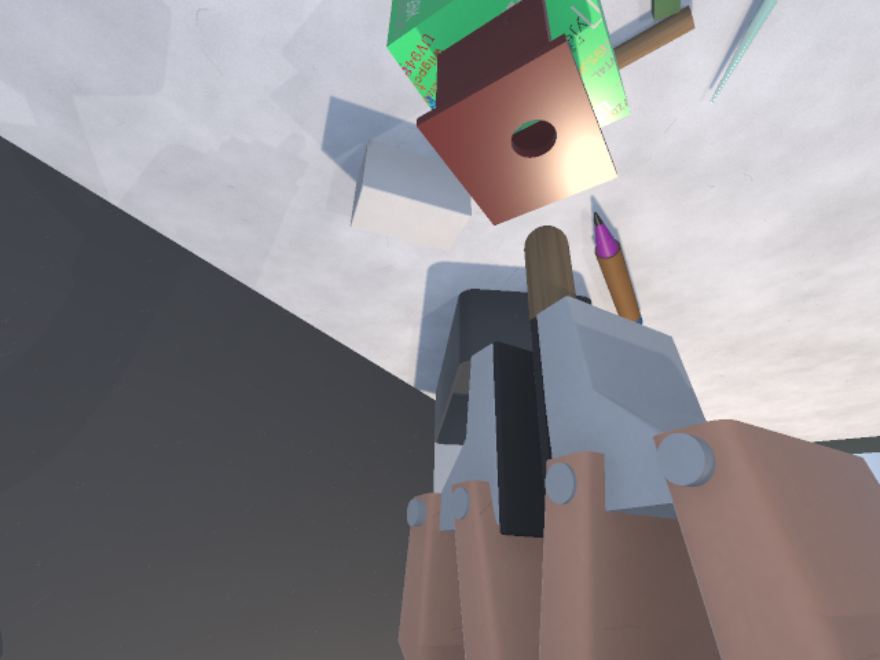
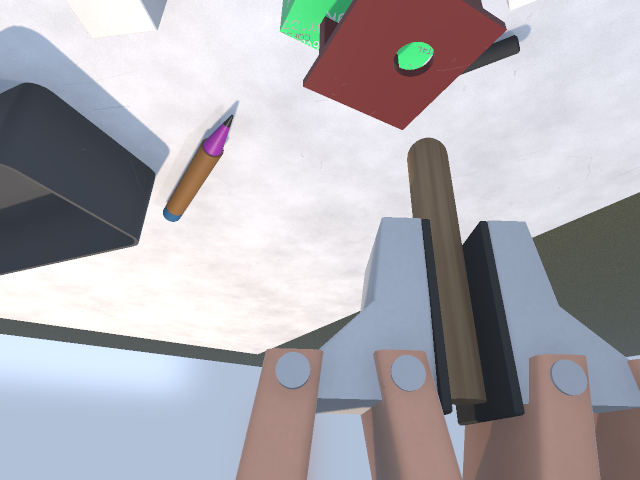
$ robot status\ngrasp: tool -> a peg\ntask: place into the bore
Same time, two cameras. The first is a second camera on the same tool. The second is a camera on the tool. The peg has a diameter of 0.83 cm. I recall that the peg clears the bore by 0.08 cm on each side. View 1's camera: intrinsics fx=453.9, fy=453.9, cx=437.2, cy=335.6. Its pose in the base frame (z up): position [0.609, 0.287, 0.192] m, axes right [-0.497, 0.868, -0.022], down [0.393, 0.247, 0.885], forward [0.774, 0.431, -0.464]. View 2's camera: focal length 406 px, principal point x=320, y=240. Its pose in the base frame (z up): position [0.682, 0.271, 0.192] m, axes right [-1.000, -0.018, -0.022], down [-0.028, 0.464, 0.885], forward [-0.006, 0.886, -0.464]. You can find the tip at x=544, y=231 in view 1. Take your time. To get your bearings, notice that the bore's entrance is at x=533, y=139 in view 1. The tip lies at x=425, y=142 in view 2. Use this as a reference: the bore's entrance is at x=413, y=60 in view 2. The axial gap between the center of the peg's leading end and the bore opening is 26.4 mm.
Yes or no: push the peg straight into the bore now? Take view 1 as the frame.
Yes. It's lined up and straight, so push it straight in.
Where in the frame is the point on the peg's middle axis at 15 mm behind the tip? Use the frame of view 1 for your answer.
x=551, y=296
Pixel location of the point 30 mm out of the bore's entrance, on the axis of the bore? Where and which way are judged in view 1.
x=545, y=246
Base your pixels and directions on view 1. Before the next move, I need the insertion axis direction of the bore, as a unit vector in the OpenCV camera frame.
[0.02, -0.89, 0.46]
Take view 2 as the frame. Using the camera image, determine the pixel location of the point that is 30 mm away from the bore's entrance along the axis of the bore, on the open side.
x=426, y=156
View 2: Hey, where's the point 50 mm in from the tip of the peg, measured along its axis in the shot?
x=456, y=386
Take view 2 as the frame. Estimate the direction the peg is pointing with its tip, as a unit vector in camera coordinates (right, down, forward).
[0.02, -0.89, 0.46]
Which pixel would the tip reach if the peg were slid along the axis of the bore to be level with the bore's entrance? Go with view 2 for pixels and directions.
x=414, y=59
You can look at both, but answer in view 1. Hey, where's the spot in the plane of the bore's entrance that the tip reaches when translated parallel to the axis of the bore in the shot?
x=533, y=138
